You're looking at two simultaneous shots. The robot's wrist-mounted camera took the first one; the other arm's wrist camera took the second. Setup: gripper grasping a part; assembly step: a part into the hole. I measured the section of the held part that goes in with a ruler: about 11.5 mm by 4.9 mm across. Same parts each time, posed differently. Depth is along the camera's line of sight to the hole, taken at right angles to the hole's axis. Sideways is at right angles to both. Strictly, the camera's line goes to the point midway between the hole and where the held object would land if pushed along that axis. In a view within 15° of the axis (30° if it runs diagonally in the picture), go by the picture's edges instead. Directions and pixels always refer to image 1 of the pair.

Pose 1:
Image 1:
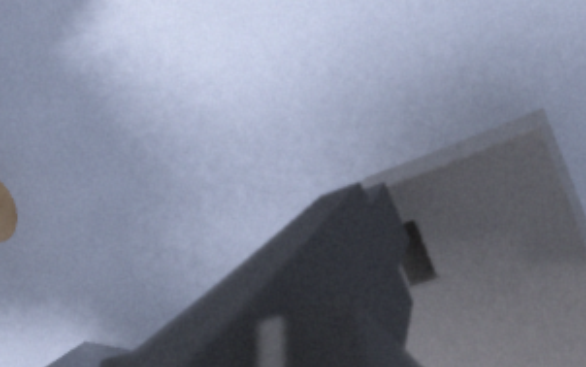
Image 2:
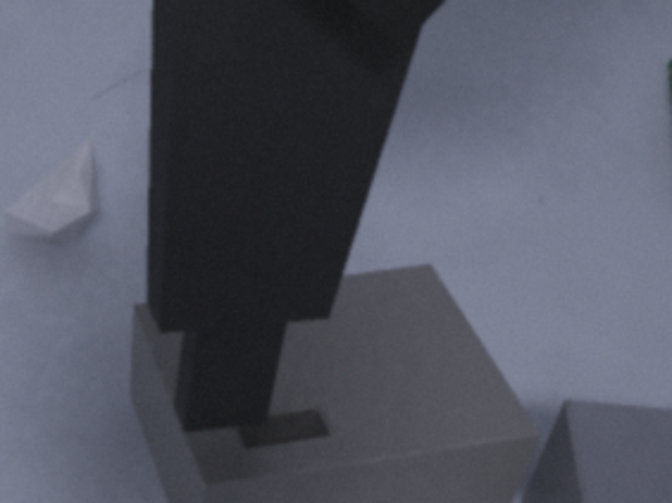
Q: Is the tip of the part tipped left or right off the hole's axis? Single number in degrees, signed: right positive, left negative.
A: -5
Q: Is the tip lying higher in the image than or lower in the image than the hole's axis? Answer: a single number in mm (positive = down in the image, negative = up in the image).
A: -8.5
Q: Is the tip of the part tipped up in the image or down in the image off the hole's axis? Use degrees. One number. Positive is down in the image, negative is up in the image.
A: -2
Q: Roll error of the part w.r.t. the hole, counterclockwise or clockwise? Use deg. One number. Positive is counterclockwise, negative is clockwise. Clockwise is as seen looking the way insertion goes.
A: 0
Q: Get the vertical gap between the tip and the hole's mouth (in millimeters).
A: 3.8 mm

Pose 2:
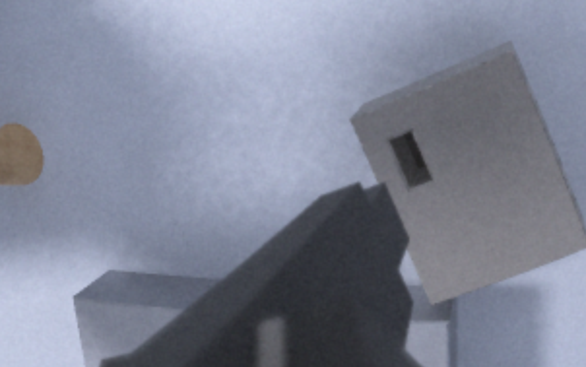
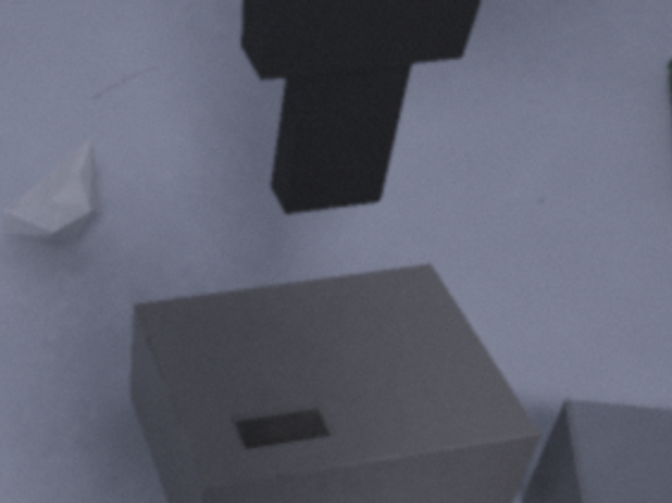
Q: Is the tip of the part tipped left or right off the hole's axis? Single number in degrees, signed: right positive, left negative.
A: 0
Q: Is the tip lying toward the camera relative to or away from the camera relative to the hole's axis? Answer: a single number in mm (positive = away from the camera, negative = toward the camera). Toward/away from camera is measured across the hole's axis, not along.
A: 0.0
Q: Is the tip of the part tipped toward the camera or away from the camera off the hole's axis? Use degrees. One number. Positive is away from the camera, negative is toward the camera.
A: 0
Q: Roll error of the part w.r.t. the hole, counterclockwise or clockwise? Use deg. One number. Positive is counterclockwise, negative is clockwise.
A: 0
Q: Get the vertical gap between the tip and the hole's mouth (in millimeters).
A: 35.7 mm

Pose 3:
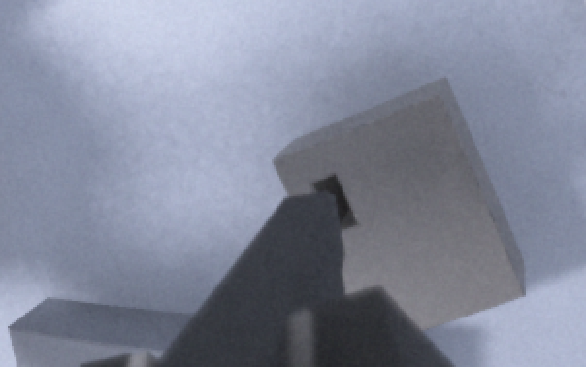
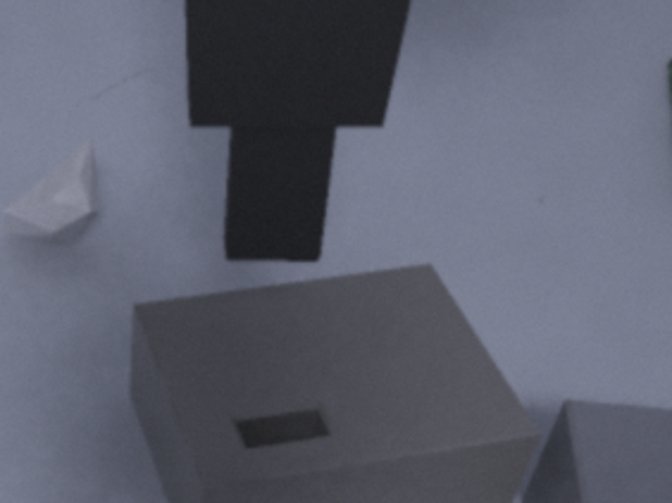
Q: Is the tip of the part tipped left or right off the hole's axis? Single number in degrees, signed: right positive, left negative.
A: -6
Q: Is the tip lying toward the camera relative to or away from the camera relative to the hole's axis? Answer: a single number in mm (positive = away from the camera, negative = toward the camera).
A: -6.3
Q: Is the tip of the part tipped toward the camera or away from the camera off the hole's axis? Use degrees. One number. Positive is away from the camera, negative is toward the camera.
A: 7
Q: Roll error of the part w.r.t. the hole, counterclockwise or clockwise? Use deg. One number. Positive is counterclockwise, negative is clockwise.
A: -14
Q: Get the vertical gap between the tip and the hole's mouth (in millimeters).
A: 24.7 mm

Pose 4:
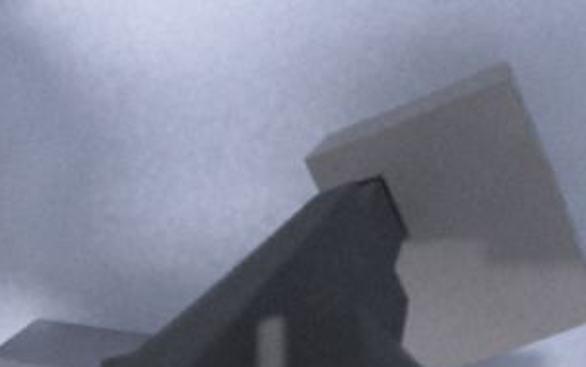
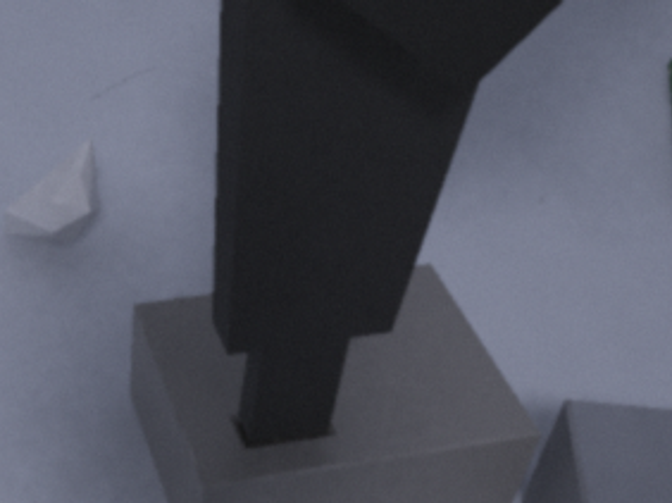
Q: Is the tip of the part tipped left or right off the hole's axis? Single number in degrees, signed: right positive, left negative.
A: 0
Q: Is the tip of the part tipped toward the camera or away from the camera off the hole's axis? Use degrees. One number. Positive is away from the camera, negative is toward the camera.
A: 0
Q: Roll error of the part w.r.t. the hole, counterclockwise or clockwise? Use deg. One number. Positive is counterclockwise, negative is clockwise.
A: 0
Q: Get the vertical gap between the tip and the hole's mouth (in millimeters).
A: 0.2 mm

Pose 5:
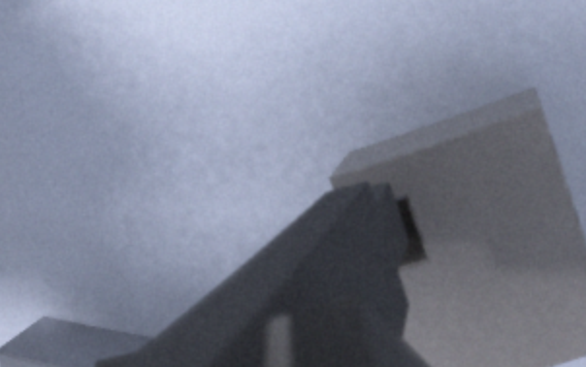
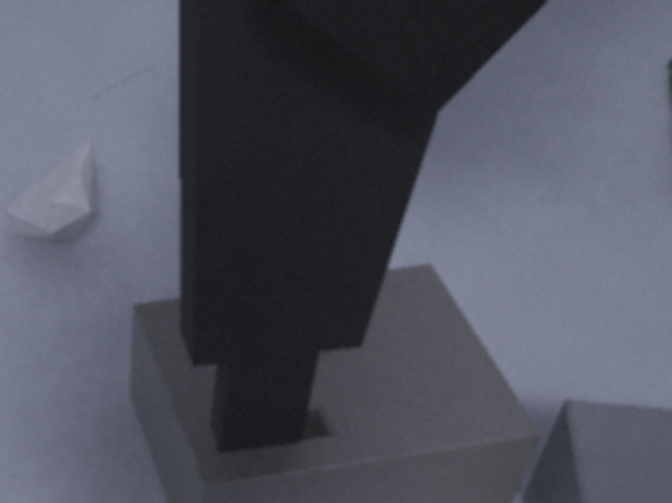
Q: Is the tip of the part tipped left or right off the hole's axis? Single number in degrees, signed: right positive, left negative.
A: 0
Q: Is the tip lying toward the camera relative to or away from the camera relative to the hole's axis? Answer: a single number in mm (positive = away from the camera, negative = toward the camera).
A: -2.4
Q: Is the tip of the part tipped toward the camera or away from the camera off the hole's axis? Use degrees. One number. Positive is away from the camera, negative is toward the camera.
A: 0
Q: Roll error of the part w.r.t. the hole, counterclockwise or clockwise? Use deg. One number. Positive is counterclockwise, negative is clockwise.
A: -2
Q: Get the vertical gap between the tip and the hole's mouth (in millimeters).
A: 0.1 mm

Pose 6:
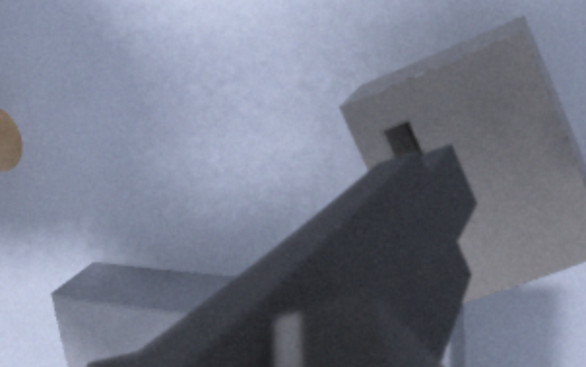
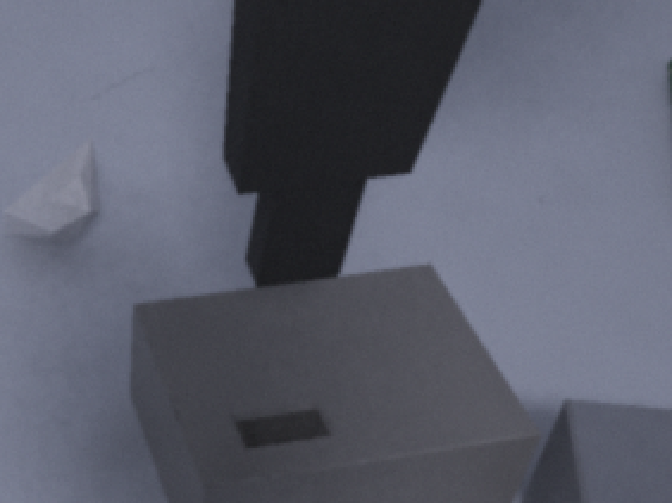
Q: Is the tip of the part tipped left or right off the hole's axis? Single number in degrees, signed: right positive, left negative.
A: 5
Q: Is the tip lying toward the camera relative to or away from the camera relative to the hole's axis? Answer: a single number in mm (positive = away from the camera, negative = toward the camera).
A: -6.0
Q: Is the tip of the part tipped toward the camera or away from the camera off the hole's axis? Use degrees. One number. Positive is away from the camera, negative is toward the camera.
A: -5
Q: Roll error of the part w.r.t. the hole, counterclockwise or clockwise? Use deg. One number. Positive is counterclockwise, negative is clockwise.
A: 0
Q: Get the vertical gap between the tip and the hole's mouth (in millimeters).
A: 17.5 mm
